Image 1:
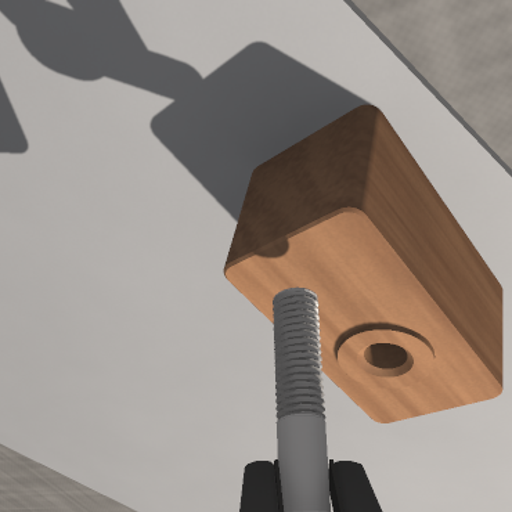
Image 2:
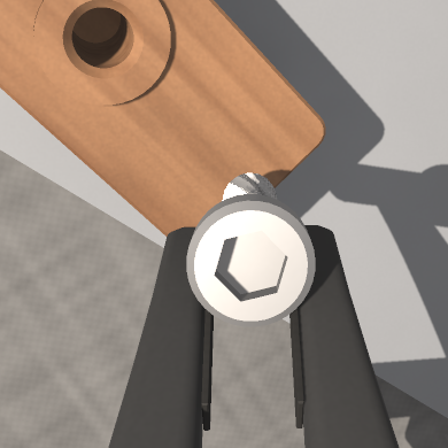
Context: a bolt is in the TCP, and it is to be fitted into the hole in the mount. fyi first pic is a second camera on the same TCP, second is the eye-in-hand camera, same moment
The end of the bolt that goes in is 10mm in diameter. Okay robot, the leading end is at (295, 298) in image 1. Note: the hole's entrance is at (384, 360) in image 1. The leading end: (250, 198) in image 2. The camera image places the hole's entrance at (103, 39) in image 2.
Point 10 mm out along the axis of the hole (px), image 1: (381, 392)
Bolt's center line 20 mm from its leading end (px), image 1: (299, 384)
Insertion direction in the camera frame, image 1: [0.21, -0.83, 0.52]
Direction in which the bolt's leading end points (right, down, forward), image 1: [0.00, -0.93, 0.37]
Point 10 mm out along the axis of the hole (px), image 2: (106, 47)
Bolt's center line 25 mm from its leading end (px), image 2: (250, 222)
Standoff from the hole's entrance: 10.1 mm
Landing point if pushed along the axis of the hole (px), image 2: (238, 182)
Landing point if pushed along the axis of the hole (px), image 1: (302, 264)

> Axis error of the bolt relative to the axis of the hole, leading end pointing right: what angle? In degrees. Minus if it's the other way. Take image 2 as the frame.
12

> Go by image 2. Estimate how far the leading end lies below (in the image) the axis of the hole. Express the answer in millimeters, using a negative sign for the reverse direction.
28.7

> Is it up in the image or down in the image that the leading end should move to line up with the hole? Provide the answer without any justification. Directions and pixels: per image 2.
Up

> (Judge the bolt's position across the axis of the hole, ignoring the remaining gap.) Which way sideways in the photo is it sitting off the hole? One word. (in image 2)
right

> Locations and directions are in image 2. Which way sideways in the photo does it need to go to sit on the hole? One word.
left

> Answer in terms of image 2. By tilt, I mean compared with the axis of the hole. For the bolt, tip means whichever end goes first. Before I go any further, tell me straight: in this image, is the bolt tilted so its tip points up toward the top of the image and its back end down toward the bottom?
No

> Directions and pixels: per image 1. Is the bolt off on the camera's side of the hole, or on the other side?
the camera's side

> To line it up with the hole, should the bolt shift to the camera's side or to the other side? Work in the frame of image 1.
the other side
